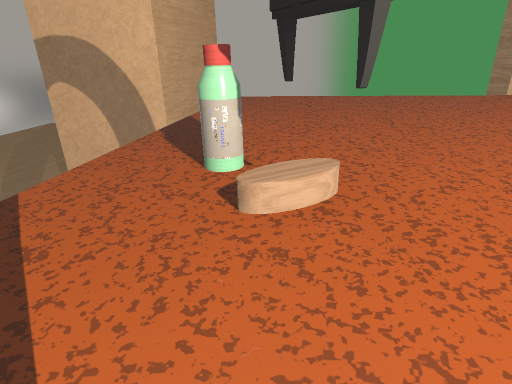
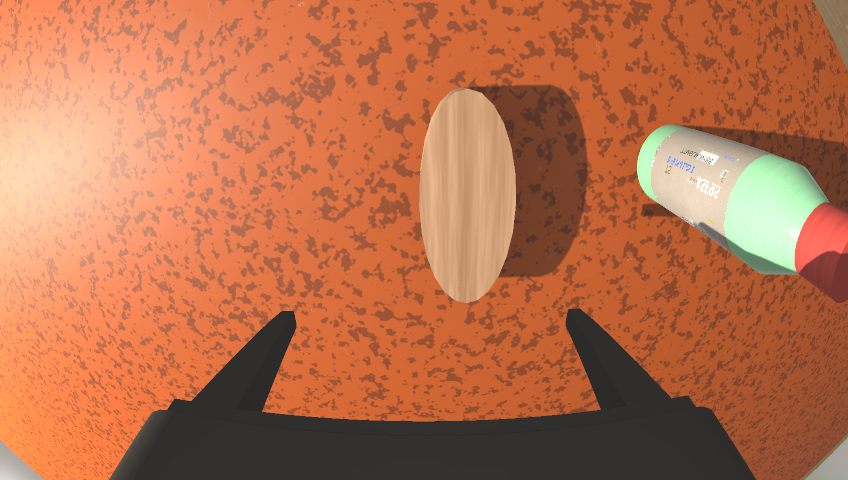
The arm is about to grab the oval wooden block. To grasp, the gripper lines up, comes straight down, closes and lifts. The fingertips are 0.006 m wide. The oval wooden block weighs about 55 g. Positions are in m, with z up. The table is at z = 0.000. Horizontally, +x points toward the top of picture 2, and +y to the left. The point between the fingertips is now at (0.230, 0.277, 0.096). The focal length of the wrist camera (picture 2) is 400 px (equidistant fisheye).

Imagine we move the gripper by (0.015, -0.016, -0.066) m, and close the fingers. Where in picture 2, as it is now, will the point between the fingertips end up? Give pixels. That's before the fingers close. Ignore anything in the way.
(467, 204)

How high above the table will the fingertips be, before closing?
0.030 m

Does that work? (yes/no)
no
